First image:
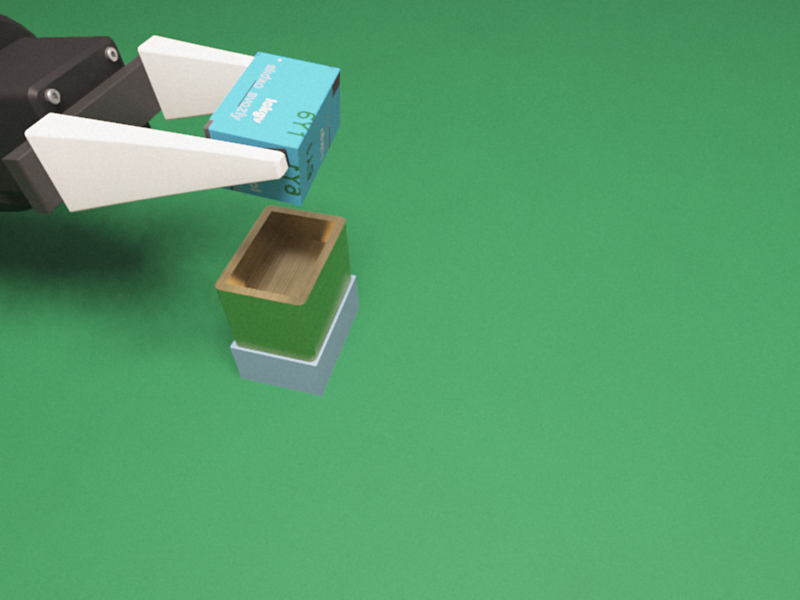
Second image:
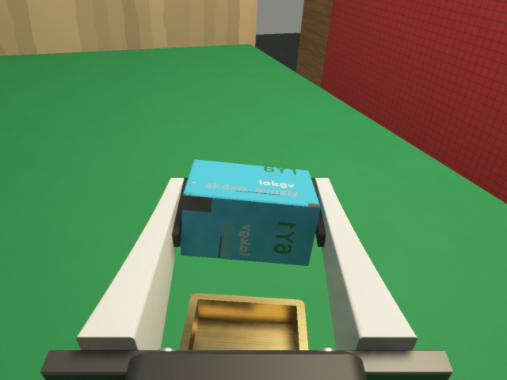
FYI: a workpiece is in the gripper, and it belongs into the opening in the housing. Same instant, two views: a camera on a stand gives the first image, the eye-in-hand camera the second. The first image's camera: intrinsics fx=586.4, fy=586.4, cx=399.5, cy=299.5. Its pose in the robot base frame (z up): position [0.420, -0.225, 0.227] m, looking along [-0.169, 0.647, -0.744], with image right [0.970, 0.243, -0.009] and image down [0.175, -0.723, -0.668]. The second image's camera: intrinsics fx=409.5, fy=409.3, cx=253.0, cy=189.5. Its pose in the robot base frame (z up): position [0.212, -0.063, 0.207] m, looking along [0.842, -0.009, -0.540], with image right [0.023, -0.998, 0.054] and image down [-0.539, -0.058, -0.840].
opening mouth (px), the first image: (283, 251)
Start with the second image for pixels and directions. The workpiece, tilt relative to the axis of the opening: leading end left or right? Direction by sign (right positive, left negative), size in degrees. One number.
-3
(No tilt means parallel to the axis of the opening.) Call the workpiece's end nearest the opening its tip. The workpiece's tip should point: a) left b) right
b
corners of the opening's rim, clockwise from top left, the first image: (271, 210), (336, 222), (297, 297), (225, 283)
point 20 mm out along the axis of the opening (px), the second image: (247, 297)
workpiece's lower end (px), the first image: (281, 155)
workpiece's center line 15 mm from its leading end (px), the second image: (249, 203)
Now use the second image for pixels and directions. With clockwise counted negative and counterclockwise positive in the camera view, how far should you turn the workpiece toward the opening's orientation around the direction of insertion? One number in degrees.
-2°
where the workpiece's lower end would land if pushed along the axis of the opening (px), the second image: (240, 318)
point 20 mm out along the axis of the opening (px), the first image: (275, 213)
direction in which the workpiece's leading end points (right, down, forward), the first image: [-0.09, 0.60, 0.79]
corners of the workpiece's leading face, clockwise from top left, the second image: (191, 213), (298, 223), (308, 266), (180, 255)
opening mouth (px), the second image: (245, 329)
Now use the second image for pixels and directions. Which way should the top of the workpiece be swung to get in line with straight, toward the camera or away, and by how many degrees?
Toward the camera, 7°
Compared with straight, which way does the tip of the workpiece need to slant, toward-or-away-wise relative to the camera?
Away from the camera
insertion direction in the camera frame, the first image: [0.01, 0.67, 0.74]
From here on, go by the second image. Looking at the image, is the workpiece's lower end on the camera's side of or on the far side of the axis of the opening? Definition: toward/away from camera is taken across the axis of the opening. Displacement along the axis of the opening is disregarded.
far side
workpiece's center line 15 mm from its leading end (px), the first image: (278, 120)
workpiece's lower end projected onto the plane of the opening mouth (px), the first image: (299, 249)
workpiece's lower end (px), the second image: (245, 238)
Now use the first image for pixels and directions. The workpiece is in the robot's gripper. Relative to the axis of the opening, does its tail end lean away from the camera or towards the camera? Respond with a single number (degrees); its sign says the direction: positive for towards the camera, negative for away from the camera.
+6
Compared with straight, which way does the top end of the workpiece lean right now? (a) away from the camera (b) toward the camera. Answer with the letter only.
b
